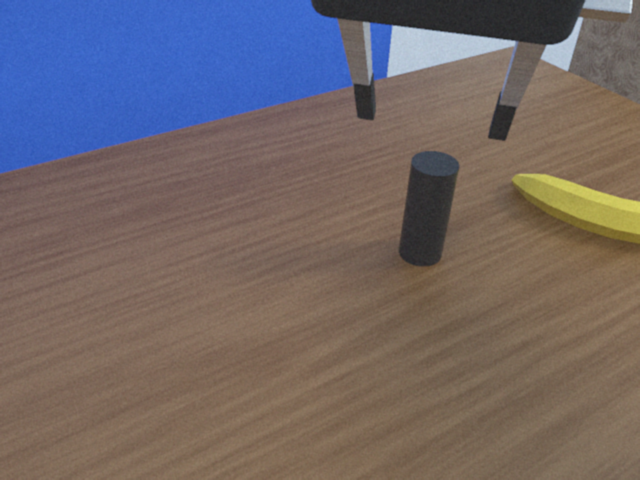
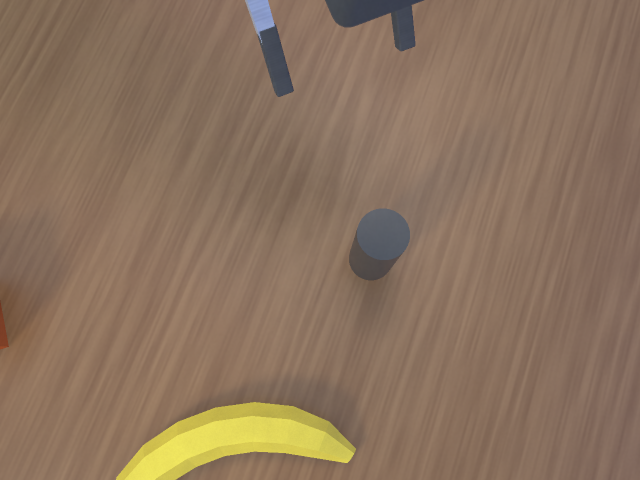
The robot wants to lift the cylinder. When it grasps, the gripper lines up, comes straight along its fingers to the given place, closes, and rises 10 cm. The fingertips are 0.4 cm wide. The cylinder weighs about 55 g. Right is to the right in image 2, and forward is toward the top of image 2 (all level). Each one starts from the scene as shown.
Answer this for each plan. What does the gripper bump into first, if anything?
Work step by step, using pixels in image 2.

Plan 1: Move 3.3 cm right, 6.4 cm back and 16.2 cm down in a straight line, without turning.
Path of the gripper's tip: (345, 69) to (377, 255)
Height above the table: 14.3 cm to -1.9 cm
After 15.5 cm, a finger hits the table at (327, 255).
Answer: The table

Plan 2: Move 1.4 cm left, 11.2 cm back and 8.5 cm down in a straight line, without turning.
Path of the gripper's tip: (345, 69) to (317, 308)
Height above the table: 14.3 cm to 5.7 cm
After 10.7 cm, a finger hits the cylinder at (378, 231).
Answer: The cylinder

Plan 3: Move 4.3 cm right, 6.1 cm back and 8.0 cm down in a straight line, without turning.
Path of the gripper's tip: (345, 69) to (408, 225)
Height above the table: 14.3 cm to 6.3 cm
After 9.3 cm, a finger hits the cylinder at (358, 226).
Answer: The cylinder
